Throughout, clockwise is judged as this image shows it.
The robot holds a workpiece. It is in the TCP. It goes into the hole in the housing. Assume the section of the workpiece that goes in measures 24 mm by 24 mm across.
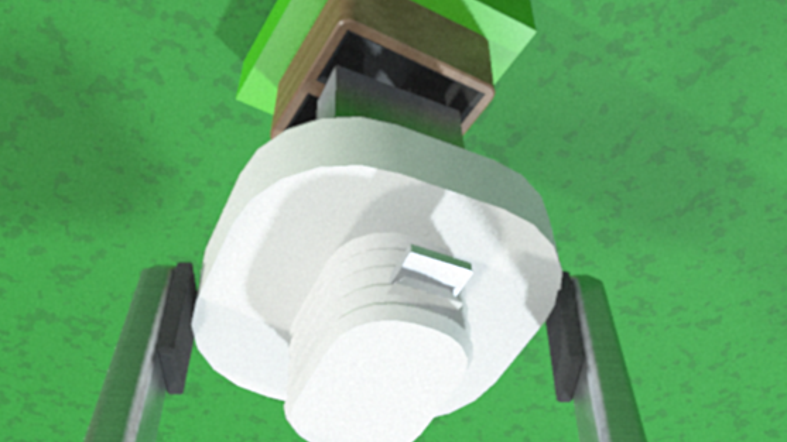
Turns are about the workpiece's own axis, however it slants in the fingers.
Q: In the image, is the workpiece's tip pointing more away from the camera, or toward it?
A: away
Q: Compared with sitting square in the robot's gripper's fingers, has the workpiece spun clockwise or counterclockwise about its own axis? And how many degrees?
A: clockwise, 23°
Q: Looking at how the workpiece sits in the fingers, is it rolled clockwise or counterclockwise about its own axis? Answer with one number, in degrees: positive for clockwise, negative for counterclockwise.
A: +23
